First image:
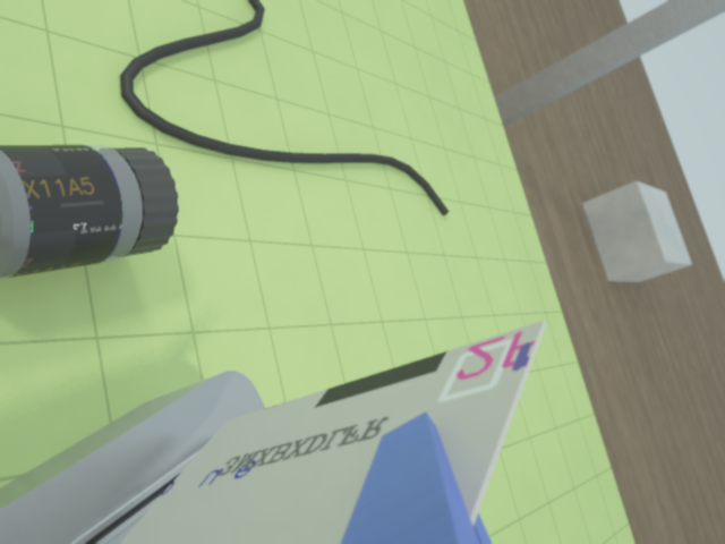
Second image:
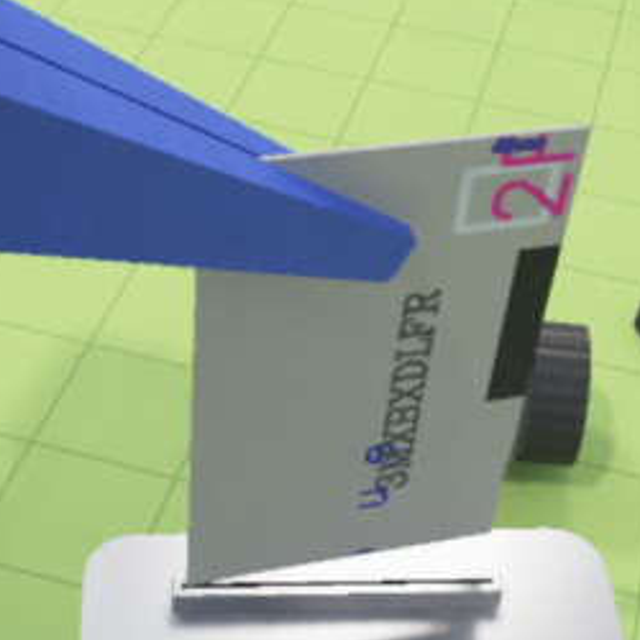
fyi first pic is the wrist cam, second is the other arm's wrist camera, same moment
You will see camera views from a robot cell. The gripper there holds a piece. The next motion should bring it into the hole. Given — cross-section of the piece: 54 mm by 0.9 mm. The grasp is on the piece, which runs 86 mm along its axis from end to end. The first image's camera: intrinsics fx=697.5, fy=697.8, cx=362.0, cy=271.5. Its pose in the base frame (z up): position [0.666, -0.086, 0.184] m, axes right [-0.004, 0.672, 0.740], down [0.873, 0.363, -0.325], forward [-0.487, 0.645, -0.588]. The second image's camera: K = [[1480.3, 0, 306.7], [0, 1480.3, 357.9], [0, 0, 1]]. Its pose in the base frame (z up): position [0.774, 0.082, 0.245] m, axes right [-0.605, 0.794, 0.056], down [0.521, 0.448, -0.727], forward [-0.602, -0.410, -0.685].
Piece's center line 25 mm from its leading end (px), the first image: (232, 485)
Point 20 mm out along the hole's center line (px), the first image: (193, 494)
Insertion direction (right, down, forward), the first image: [-0.74, 0.33, 0.59]
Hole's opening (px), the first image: (138, 507)
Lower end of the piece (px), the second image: (341, 558)
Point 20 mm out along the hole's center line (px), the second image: (347, 507)
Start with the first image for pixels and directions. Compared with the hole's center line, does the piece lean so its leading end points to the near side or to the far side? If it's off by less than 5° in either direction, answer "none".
none
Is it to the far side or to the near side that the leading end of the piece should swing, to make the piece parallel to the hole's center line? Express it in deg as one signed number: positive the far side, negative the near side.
1
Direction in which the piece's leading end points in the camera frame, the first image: [-0.75, 0.32, 0.57]
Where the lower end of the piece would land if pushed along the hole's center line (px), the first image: (138, 507)
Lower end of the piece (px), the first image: (156, 503)
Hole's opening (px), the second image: (338, 583)
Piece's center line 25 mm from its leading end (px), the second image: (356, 459)
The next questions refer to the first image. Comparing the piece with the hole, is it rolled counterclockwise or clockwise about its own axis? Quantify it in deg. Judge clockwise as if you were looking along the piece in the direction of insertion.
12° counterclockwise
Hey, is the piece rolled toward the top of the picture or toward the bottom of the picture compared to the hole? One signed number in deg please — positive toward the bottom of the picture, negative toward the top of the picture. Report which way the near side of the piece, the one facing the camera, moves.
12
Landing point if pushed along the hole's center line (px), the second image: (338, 583)
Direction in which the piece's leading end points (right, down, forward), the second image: [-0.07, 0.72, 0.69]
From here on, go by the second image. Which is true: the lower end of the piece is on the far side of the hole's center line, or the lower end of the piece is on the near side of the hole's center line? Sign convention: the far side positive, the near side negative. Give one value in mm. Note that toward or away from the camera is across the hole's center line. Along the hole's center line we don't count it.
0
